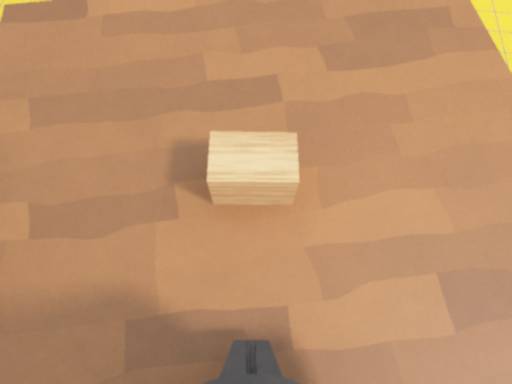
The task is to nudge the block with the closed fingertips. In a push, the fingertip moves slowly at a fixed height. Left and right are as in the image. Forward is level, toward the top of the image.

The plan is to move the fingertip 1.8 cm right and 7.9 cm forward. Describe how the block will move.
It slides, and turns counterclockwise by about 25° (seen from above).

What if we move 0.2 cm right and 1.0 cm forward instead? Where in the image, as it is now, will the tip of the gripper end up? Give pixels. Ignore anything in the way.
(256, 322)
